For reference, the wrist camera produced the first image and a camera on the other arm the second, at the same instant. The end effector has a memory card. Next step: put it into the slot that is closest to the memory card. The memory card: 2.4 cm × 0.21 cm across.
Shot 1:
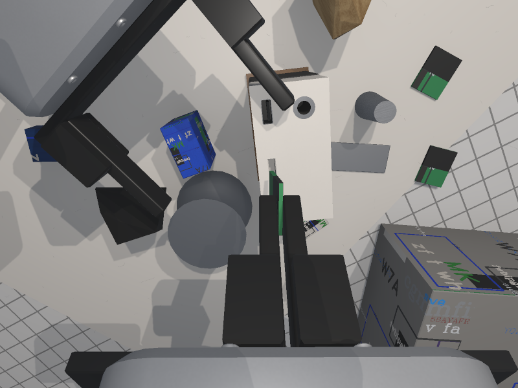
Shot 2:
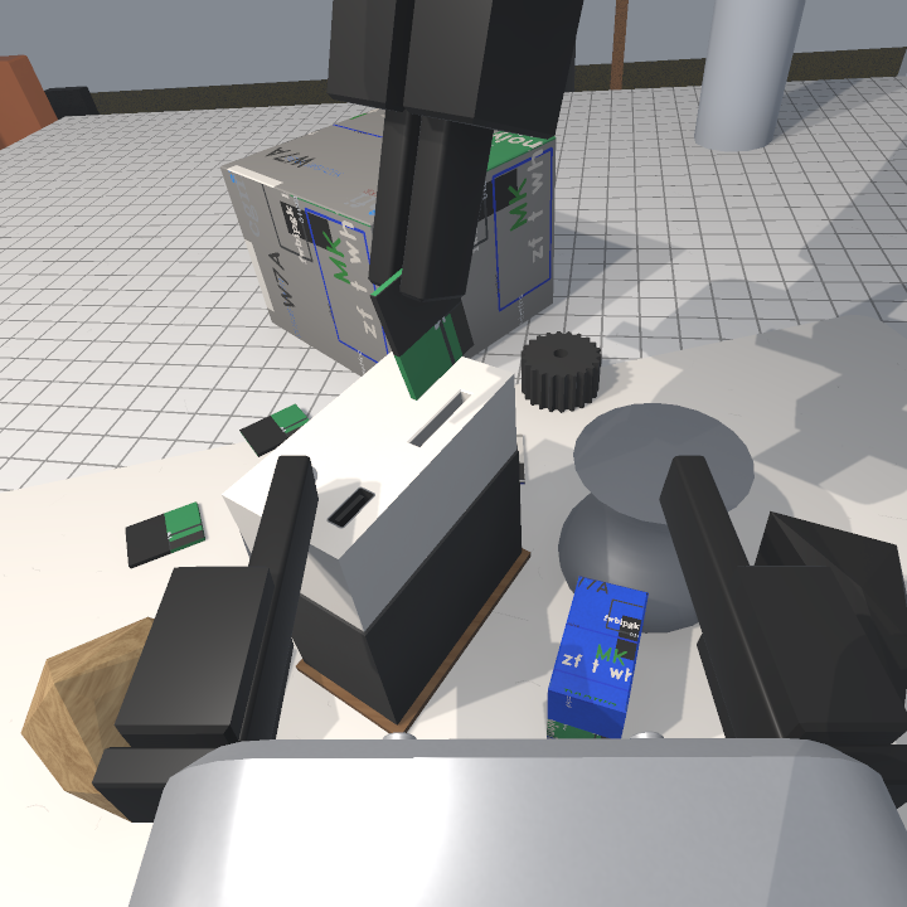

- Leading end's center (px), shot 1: [271, 193]
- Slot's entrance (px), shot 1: [273, 181]
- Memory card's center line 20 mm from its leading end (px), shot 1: [276, 202]
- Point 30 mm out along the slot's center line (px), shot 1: [276, 201]
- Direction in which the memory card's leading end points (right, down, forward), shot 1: [-0.10, -0.23, 0.97]
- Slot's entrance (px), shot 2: [441, 416]
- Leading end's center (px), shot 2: [443, 371]
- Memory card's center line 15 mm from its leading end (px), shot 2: [428, 325]
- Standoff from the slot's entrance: 16.0 mm
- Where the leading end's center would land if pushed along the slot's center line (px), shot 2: [449, 417]
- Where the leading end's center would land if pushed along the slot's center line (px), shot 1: [269, 183]
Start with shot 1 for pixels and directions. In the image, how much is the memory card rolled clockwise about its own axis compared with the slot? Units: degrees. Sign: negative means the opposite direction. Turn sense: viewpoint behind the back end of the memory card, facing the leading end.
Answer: 6
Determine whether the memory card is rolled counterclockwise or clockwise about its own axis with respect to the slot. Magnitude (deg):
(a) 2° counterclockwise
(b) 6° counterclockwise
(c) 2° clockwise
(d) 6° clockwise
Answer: d
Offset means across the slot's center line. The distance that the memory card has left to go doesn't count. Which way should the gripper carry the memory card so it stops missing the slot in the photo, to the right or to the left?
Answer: It should carry it to the right.
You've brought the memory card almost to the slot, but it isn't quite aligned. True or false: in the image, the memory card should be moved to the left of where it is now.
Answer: False
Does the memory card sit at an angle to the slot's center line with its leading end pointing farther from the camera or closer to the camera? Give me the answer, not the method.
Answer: Farther
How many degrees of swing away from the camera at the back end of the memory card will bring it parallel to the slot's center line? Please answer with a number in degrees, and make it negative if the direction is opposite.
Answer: 7
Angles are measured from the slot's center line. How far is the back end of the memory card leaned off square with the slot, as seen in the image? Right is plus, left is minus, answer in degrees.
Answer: 6°
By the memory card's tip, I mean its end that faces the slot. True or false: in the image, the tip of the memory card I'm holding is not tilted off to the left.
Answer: False
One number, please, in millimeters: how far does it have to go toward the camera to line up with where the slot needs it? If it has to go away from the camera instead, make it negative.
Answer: +0.8 mm
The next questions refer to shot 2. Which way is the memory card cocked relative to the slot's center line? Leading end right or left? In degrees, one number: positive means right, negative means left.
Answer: 9
